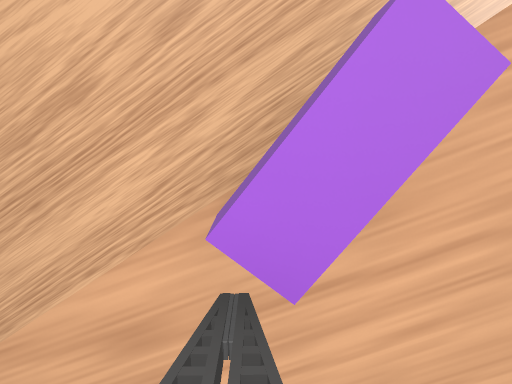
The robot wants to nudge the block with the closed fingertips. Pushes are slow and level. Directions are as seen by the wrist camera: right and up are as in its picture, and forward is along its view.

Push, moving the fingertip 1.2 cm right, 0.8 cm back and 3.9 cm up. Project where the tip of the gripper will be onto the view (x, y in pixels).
(265, 201)

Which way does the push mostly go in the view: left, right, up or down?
up

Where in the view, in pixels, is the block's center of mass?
(336, 152)

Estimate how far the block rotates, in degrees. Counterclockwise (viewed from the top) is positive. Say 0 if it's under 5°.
-7

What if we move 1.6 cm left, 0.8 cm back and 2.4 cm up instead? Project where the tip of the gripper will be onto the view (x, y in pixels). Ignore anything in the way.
(191, 241)
